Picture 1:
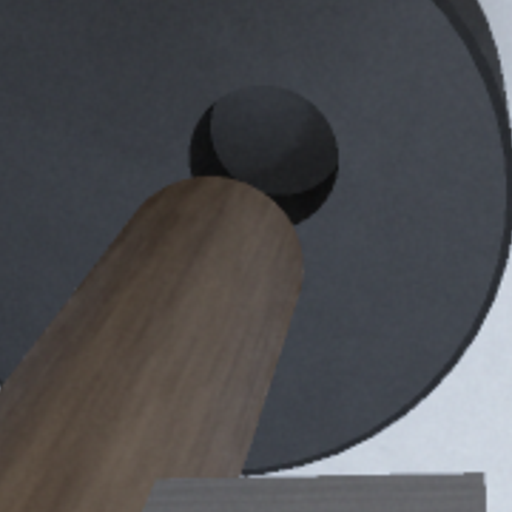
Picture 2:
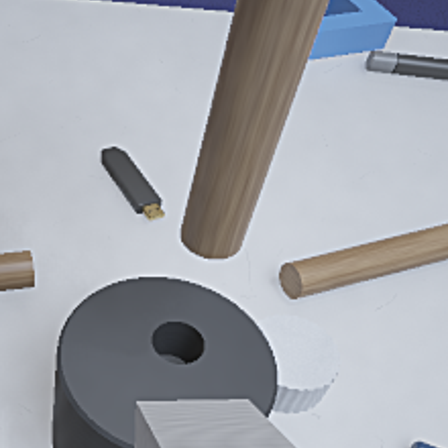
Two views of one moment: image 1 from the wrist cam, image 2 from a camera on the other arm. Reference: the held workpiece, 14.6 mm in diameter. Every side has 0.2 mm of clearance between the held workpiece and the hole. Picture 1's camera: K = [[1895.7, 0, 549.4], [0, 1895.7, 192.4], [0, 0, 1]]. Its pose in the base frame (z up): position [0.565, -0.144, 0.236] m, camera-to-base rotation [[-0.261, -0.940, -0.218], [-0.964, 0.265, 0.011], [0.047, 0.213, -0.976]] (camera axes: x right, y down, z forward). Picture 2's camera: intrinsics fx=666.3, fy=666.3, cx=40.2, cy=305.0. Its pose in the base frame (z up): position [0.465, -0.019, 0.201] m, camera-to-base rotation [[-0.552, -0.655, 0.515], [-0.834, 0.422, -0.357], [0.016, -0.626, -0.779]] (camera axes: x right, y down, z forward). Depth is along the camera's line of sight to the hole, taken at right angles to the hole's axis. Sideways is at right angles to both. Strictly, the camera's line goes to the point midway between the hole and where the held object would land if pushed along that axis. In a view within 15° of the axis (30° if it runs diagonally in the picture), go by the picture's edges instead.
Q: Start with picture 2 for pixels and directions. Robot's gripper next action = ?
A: It's lined up and straight, so guide it straight in.
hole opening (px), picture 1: (264, 158)
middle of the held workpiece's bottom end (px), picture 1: (211, 266)
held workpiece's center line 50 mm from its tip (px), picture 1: (88, 499)
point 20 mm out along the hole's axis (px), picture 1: (242, 202)
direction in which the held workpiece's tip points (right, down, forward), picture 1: [-0.04, -0.21, 0.98]
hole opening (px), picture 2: (178, 342)
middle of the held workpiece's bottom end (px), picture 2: (211, 237)
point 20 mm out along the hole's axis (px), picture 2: (191, 297)
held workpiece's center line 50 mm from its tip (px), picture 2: (271, 36)
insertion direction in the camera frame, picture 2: [-0.02, 0.63, 0.78]
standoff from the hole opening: 43 mm
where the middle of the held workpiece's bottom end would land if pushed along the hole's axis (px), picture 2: (178, 342)
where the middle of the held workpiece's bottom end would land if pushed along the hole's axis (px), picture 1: (264, 160)
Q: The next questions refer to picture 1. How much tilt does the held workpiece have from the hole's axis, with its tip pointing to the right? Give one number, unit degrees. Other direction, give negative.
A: 0
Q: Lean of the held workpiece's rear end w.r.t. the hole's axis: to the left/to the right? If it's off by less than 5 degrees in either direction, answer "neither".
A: neither
